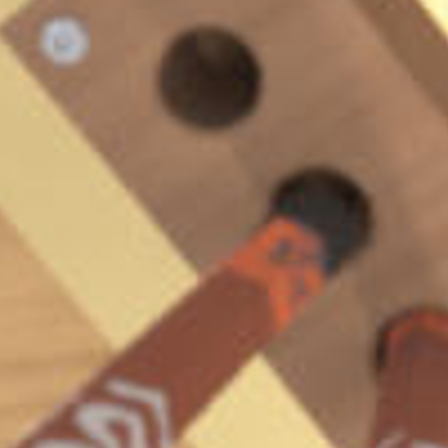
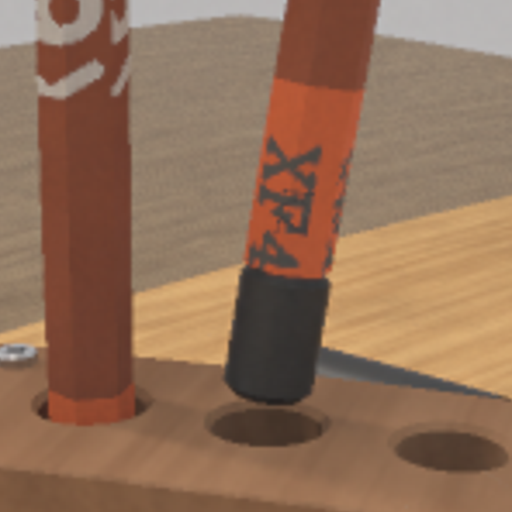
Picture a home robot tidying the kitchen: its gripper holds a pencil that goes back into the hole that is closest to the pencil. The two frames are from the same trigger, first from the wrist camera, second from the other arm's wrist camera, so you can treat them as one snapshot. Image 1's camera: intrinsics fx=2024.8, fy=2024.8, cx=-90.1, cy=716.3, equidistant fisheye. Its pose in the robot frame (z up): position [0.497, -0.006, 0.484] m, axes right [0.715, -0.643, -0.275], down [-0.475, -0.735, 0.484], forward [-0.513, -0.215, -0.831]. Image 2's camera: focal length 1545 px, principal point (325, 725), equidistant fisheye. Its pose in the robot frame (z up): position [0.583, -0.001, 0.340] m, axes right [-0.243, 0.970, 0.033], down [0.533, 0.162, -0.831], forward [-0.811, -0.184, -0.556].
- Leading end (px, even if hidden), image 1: (316, 230)
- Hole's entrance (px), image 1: (319, 221)
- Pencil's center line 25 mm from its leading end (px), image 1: (250, 295)
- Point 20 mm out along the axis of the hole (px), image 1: (300, 277)
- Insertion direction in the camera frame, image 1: [0.27, -0.48, 0.83]
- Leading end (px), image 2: (266, 394)
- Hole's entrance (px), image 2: (266, 421)
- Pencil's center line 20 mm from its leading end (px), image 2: (299, 195)
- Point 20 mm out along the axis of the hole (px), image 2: (270, 225)
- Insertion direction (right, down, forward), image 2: [-0.03, 0.83, 0.56]
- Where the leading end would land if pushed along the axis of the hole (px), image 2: (265, 421)
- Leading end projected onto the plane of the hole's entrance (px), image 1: (319, 223)
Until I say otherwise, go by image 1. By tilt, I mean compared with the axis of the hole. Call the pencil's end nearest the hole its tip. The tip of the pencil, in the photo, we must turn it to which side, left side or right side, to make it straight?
left
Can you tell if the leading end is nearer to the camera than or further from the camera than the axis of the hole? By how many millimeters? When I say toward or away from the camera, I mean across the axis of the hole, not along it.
Further, 0.2 mm
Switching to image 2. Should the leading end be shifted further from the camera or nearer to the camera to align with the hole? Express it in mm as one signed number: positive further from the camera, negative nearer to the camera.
-0.2
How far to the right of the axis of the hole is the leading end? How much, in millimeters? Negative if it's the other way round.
-0.1
